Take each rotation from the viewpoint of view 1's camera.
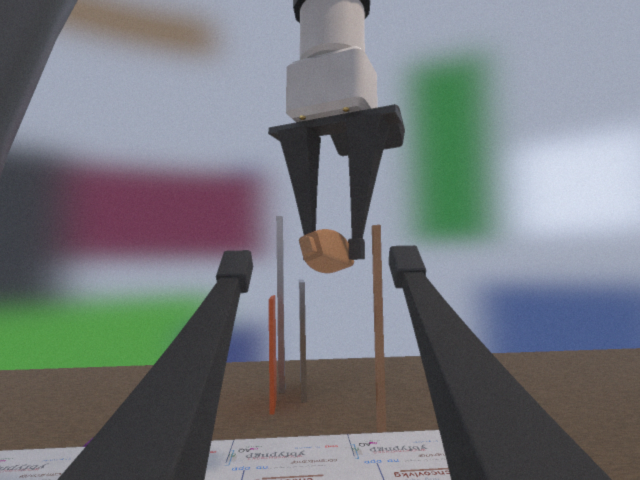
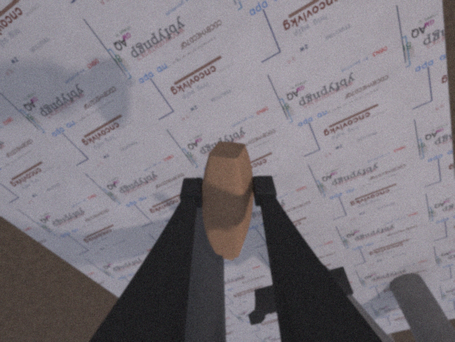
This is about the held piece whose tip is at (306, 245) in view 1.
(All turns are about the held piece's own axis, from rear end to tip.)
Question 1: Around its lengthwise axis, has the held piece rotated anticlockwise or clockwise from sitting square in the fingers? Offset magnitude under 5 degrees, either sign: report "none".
anticlockwise
